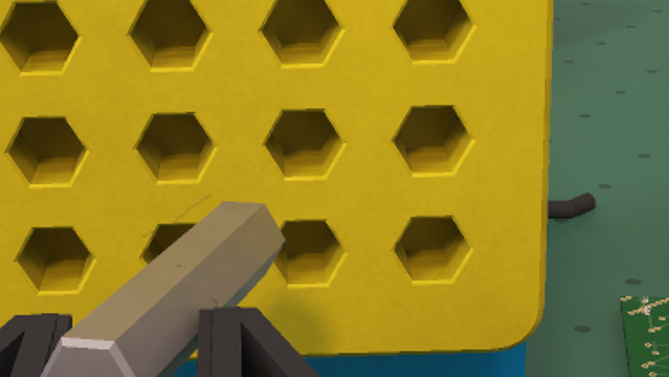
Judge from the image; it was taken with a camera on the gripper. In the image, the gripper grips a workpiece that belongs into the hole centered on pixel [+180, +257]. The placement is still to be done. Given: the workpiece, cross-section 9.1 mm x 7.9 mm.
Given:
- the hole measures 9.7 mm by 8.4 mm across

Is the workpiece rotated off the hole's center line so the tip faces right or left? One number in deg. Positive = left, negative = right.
-16

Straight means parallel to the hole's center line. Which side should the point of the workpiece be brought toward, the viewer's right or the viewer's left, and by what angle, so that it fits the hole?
The viewer's left, 16°

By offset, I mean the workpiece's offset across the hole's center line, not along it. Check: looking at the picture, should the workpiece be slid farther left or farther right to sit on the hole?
Farther left

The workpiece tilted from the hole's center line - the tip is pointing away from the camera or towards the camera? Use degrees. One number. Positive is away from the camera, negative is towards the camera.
3

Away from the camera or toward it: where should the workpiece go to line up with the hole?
Away from it
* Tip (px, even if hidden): (246,236)
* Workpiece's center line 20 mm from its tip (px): (188,291)
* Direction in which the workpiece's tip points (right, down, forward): [0.27, -0.23, 0.94]
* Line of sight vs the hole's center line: 22 deg
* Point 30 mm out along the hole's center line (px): (167,360)
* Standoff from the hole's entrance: 25 mm
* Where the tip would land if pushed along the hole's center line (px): (247,163)
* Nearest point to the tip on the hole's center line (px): (169,342)
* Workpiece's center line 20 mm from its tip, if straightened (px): (244,310)
